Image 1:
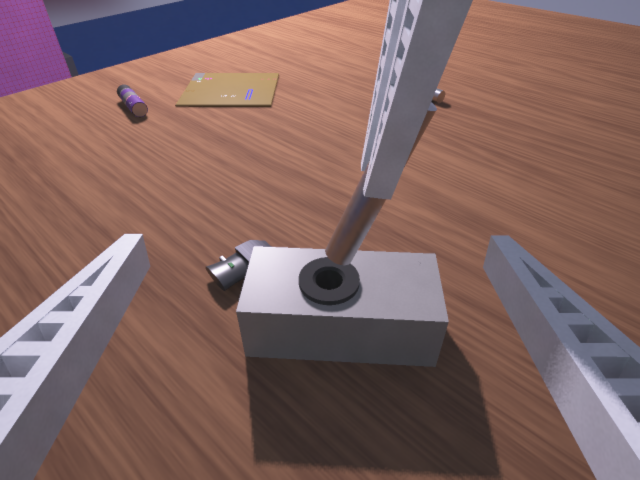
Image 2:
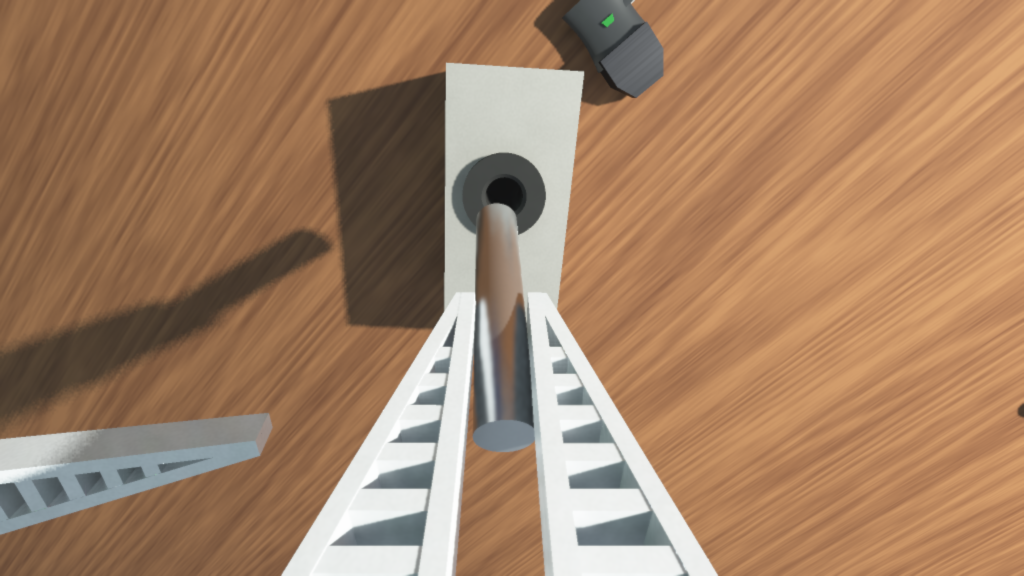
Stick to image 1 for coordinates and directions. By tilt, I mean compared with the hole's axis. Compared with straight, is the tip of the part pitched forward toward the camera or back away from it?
The tip is pitched forward toward the camera.
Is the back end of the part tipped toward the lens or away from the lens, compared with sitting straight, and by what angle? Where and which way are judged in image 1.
Away from the lens, 2.5°
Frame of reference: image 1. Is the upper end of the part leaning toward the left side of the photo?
No
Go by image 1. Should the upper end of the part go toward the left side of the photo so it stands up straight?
Yes
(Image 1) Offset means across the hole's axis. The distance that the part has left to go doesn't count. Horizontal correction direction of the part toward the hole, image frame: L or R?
L
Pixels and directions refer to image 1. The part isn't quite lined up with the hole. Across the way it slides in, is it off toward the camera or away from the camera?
toward
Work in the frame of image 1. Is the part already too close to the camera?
Yes
